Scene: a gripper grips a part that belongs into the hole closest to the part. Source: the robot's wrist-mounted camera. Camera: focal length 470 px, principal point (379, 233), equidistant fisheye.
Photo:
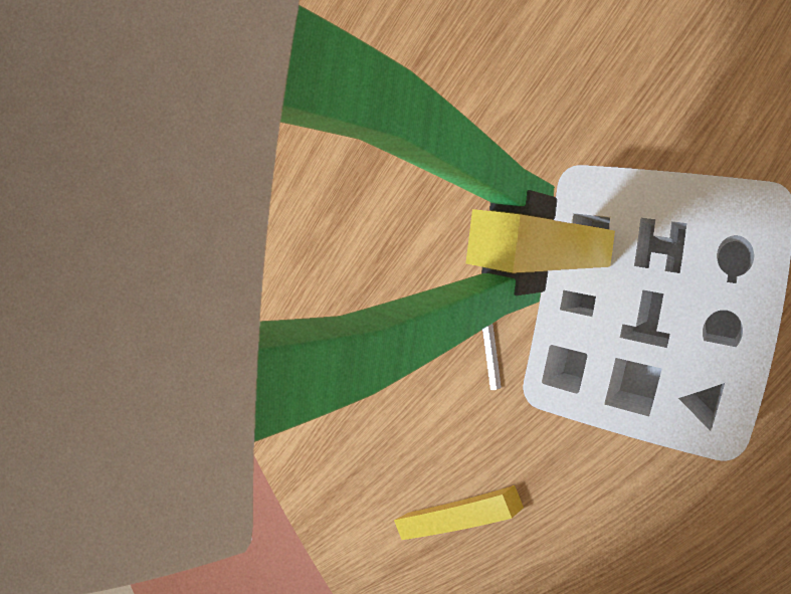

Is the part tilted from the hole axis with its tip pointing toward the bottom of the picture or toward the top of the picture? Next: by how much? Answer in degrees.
3° up
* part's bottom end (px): (596, 246)
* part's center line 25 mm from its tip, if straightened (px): (577, 241)
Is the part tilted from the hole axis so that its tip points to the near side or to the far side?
near side
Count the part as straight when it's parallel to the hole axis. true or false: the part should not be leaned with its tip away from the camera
false
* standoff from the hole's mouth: 0.9 mm
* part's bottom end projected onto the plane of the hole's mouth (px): (596, 246)
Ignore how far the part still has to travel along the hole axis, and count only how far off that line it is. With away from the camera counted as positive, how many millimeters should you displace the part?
4.6 mm
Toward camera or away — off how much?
4.6 mm toward the camera.
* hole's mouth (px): (588, 235)
